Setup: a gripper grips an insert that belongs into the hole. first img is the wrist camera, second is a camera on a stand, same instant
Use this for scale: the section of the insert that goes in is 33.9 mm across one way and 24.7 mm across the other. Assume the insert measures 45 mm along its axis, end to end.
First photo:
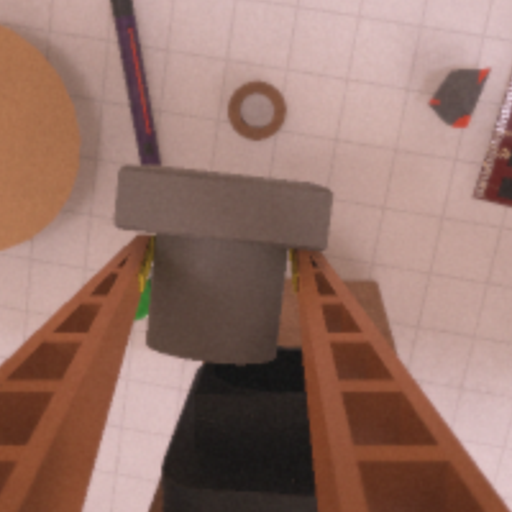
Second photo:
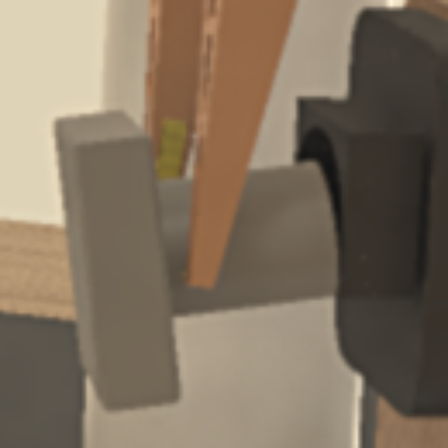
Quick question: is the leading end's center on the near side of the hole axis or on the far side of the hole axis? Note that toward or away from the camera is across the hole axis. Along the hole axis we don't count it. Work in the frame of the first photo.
Far side

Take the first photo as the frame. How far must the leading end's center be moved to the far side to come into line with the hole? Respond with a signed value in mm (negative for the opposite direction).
-4

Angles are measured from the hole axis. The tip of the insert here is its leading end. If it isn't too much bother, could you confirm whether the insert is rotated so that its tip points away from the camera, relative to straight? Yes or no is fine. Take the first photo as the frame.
No

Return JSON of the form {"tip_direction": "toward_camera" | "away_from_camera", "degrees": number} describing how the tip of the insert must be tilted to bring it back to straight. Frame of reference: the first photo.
{"tip_direction": "away_from_camera", "degrees": 8}

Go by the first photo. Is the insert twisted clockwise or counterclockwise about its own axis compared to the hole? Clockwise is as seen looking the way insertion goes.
Counterclockwise

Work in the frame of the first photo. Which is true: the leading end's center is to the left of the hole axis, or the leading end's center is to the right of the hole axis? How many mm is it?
18 mm left

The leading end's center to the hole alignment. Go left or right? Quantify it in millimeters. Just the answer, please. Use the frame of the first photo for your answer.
18 mm right

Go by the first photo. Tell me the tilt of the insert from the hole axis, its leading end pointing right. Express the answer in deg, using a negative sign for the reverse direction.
-6

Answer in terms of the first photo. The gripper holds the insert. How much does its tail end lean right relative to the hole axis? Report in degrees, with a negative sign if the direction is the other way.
6

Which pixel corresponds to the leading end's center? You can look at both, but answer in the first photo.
(210, 349)

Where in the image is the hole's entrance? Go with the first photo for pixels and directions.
(281, 369)

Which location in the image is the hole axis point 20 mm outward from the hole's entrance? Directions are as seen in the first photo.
(283, 294)

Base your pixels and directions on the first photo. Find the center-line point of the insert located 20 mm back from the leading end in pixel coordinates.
(219, 272)

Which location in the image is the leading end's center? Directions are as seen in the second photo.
(322, 229)

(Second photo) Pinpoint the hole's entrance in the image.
(317, 194)

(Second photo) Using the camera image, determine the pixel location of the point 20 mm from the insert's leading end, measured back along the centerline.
(213, 243)

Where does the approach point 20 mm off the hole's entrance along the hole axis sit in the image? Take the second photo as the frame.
(213, 194)

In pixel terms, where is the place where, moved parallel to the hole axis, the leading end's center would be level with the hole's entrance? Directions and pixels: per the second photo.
(341, 229)

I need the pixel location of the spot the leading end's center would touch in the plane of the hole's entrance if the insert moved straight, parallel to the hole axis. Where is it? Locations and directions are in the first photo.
(210, 362)
